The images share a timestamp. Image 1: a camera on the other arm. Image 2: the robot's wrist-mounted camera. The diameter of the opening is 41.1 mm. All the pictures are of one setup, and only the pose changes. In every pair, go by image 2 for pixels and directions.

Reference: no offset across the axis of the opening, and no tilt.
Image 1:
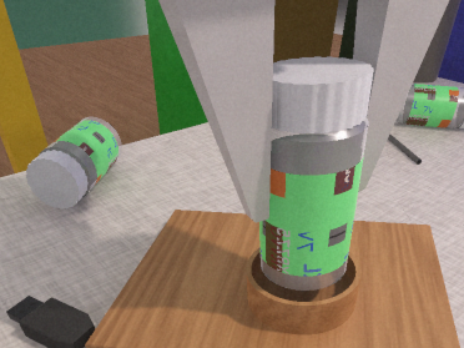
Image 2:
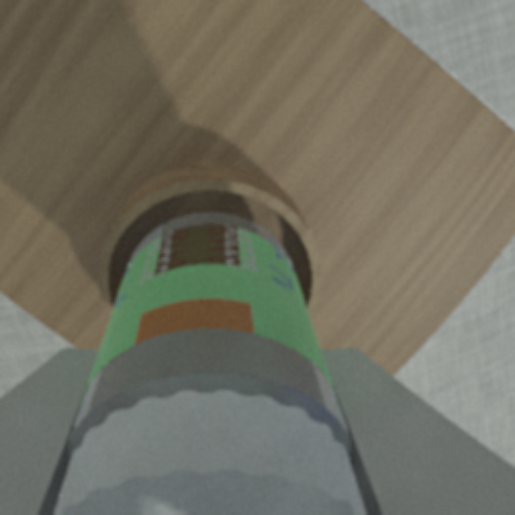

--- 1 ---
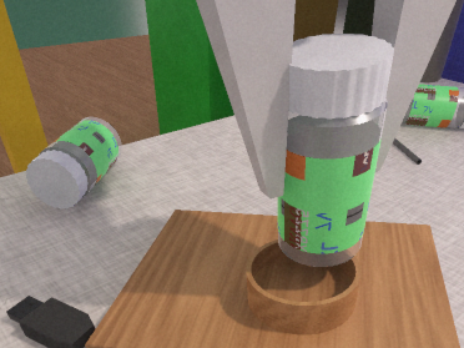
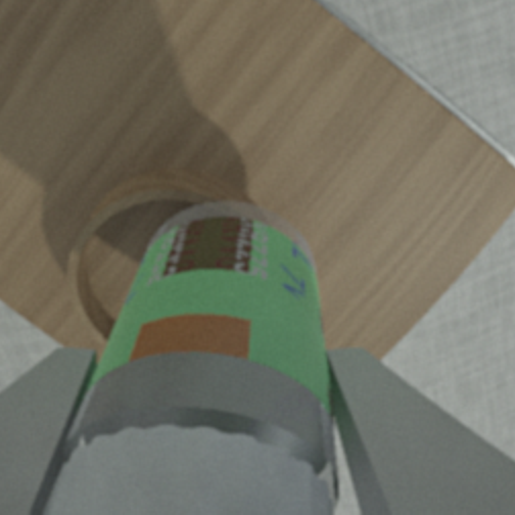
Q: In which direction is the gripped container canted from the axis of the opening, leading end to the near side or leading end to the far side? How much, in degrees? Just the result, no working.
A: Near side, 5 deg
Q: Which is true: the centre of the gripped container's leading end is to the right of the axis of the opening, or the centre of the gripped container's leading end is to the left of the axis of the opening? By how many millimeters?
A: Right, 11.0 mm
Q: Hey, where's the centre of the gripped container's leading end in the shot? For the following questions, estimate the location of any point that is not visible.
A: (229, 272)

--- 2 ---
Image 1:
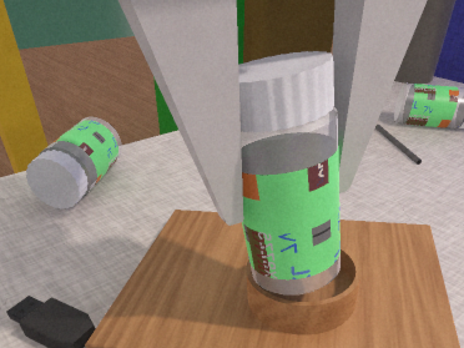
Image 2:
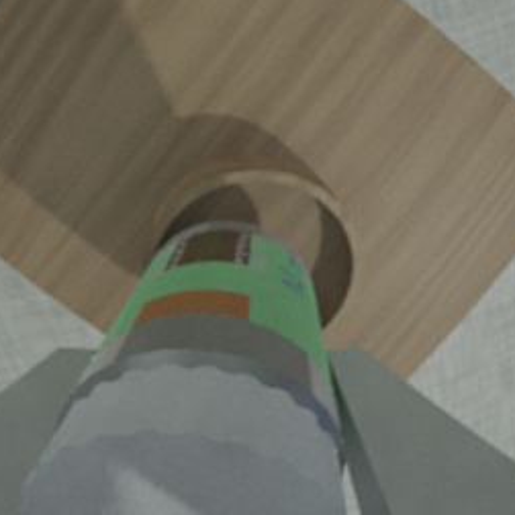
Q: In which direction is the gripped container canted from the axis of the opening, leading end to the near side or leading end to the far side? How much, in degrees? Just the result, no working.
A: Far side, 6 deg
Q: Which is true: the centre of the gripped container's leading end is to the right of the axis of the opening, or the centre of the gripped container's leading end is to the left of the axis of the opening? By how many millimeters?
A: Left, 5.7 mm
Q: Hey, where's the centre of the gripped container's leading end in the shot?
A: (228, 296)

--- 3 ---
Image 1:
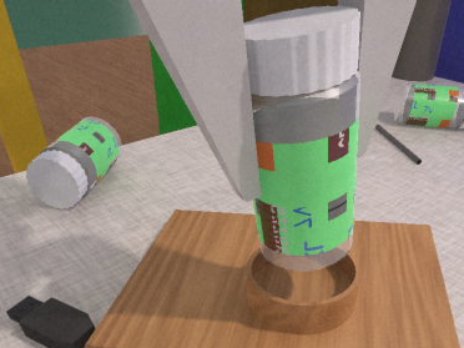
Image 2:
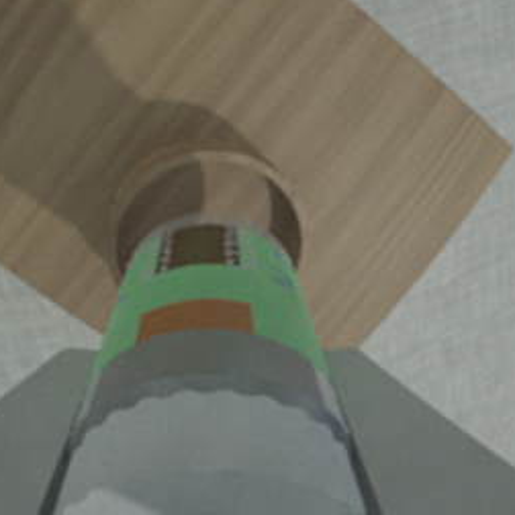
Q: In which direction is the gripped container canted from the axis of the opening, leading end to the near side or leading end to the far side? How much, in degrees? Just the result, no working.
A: Far side, 2 deg
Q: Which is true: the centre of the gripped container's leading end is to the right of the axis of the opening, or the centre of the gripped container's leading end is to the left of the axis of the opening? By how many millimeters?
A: Left, 2.0 mm
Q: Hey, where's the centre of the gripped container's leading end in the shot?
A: (210, 286)

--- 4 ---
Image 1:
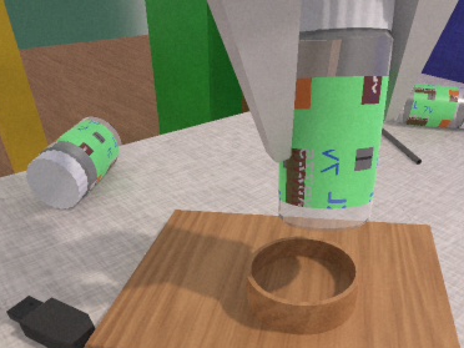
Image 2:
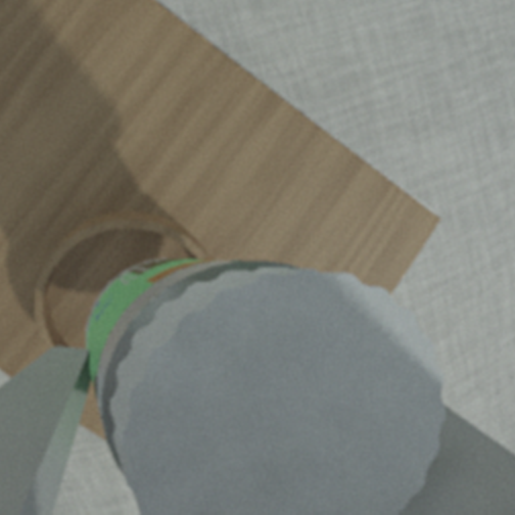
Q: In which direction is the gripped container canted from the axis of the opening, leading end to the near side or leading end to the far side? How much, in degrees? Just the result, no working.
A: Far side, 12 deg
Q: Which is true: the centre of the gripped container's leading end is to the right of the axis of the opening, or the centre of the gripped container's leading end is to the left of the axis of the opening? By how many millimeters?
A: Right, 7.9 mm
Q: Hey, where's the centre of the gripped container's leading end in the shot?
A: (168, 338)

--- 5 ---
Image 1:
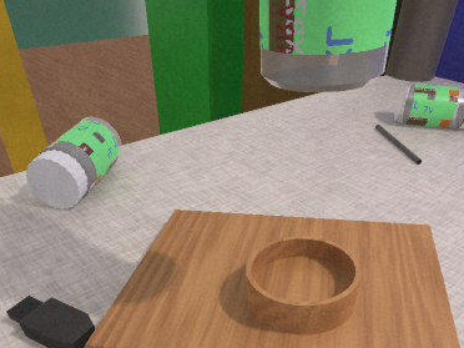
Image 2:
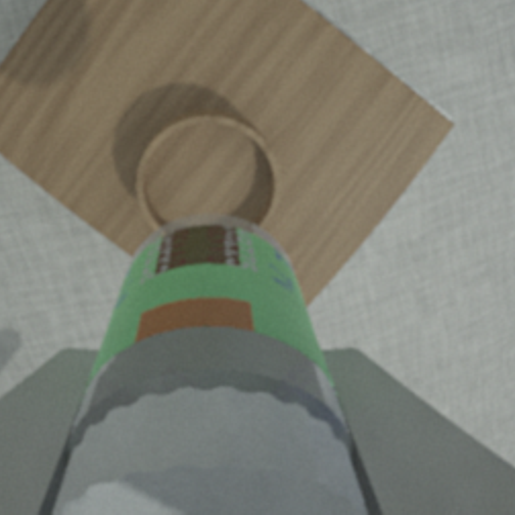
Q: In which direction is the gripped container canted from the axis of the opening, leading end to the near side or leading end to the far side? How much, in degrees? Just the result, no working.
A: 0 deg
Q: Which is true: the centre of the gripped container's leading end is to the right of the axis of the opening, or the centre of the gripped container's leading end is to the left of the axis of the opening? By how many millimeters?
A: Right, 0.5 mm
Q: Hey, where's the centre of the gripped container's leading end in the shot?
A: (210, 287)
